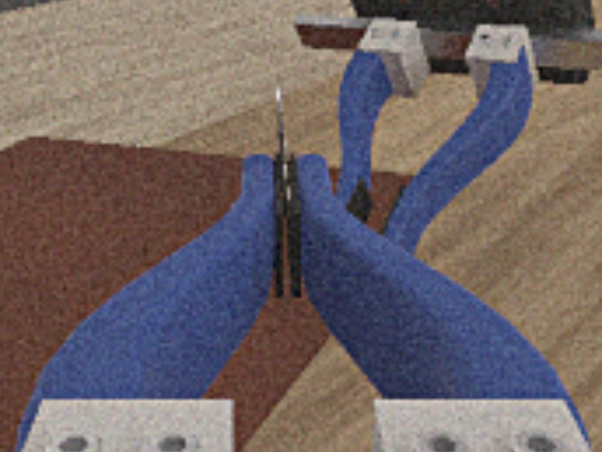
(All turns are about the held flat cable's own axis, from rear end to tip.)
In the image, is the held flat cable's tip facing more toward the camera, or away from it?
Away
